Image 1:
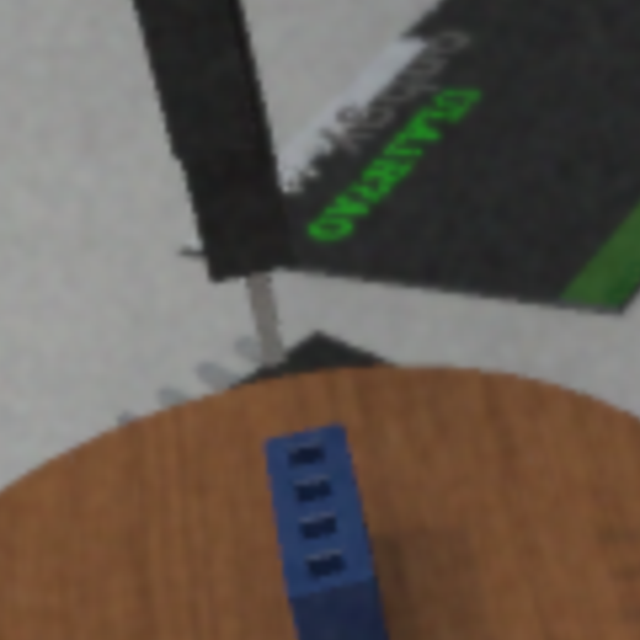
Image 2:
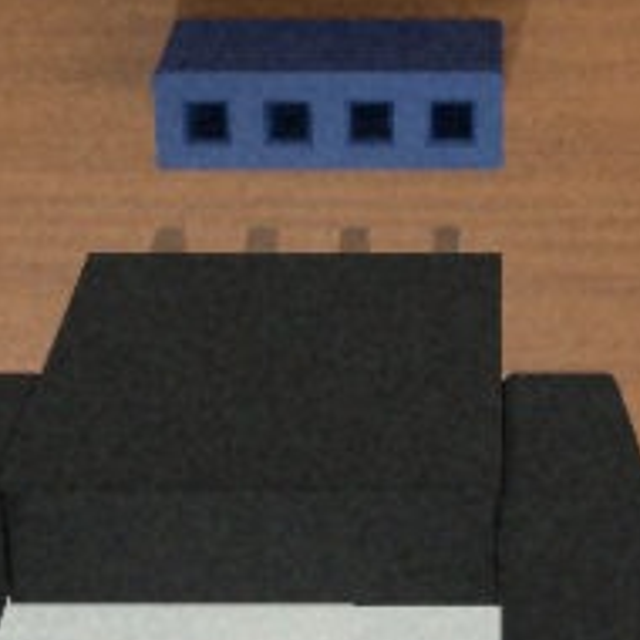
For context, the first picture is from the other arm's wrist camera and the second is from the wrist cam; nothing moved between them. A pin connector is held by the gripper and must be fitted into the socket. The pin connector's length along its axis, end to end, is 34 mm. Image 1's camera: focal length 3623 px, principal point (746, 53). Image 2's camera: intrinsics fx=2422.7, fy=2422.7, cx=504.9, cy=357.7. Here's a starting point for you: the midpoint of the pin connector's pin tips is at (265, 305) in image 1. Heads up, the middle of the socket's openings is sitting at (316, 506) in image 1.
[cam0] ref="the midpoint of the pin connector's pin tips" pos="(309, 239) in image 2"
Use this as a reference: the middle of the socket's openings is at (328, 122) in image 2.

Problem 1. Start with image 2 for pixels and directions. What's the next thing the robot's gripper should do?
It's lined up and straight, so guide it straight in.
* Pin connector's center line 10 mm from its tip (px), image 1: (238, 189)
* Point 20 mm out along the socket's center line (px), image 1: (264, 284)
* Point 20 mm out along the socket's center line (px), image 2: (304, 248)
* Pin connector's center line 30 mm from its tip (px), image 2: (260, 502)
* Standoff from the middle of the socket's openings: 18.3 mm
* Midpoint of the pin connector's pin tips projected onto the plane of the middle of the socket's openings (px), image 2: (331, 125)
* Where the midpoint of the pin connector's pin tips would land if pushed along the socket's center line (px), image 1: (313, 508)
